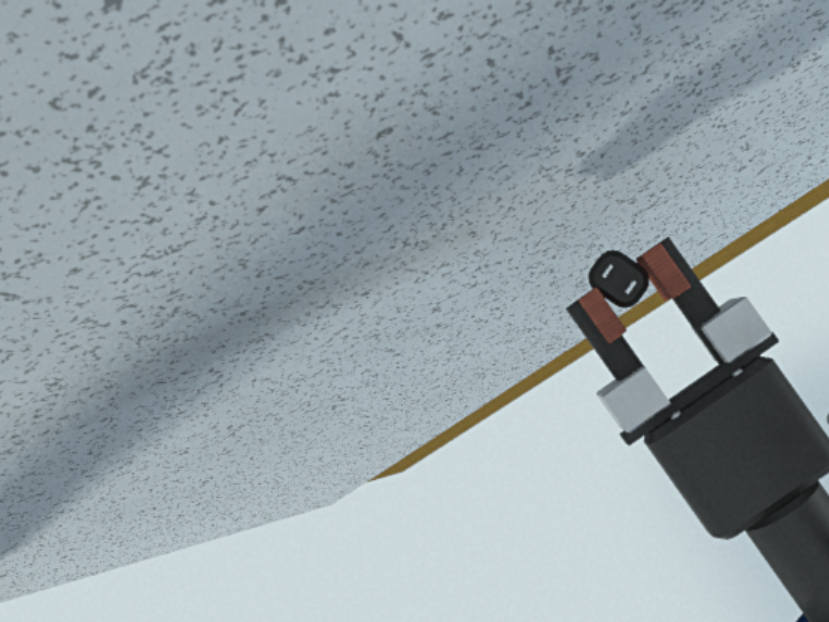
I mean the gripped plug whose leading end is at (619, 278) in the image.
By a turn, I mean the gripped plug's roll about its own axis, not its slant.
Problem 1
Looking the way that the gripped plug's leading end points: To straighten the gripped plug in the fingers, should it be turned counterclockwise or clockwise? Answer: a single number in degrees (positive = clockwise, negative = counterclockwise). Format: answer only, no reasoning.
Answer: -19
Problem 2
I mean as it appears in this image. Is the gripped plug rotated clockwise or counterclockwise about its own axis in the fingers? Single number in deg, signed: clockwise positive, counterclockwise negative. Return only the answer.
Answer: -19
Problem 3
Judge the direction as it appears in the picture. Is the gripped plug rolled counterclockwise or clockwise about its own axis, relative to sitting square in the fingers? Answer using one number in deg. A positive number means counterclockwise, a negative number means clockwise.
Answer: 19
